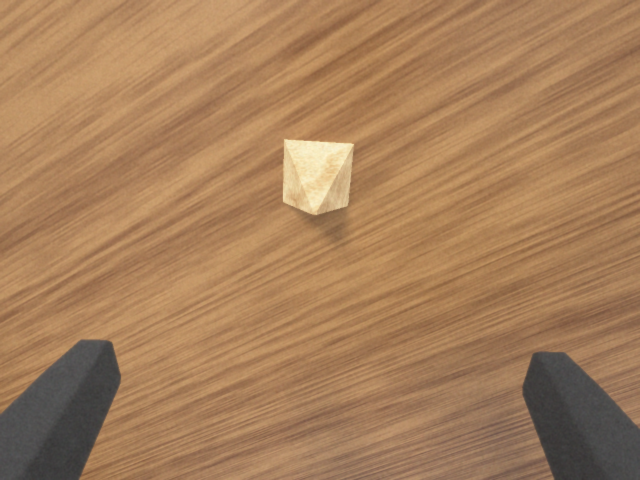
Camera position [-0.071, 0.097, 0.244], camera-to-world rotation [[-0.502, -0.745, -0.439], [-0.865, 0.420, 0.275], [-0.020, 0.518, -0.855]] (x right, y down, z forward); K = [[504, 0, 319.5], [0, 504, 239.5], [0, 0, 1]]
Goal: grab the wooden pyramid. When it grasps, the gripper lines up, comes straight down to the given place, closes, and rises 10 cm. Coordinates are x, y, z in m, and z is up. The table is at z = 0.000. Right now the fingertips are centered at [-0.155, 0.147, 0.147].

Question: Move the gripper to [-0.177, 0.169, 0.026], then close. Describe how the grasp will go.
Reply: The fingers miss it, and close on air.
